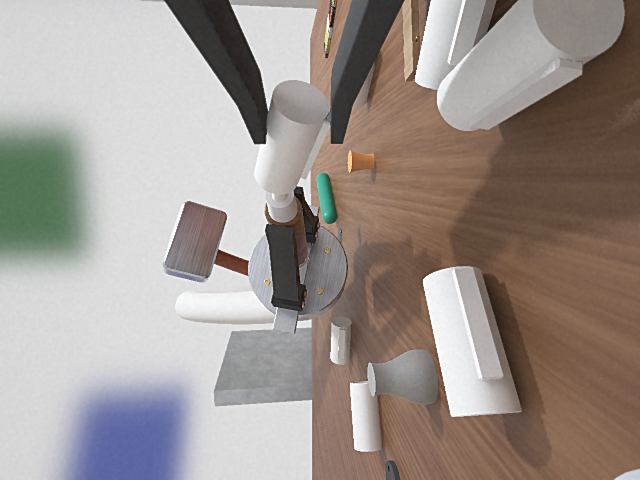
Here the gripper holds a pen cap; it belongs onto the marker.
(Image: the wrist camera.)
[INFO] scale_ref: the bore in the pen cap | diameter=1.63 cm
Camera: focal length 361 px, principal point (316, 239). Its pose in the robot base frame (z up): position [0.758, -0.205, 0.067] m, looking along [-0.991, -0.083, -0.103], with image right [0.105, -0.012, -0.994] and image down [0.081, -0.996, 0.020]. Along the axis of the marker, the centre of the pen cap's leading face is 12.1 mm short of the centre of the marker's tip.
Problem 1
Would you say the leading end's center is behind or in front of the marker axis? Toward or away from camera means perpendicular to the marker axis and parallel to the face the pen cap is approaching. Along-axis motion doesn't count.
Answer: in front
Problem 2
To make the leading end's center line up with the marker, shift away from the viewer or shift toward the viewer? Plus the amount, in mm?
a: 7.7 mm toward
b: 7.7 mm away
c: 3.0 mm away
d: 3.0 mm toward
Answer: c
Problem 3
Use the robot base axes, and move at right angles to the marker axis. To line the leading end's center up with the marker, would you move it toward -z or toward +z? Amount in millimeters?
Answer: 1.3 mm +z
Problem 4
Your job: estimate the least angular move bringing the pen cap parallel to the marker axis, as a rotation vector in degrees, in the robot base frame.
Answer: [8, -16, -5]
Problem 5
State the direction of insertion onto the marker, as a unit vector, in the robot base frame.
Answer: [-0.90, -0.43, -0.11]
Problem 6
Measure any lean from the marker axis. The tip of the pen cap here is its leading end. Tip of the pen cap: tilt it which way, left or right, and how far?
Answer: 18° to the right
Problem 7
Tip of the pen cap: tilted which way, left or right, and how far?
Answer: 18° to the left
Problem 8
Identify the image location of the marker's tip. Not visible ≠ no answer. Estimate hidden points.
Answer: (277, 184)
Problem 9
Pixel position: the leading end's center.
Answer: (276, 175)
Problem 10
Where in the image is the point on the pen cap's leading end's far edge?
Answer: (272, 157)
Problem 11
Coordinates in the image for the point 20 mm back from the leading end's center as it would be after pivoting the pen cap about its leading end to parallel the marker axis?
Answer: (270, 148)
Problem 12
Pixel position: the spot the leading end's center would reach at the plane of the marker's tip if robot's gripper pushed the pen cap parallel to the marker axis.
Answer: (280, 189)
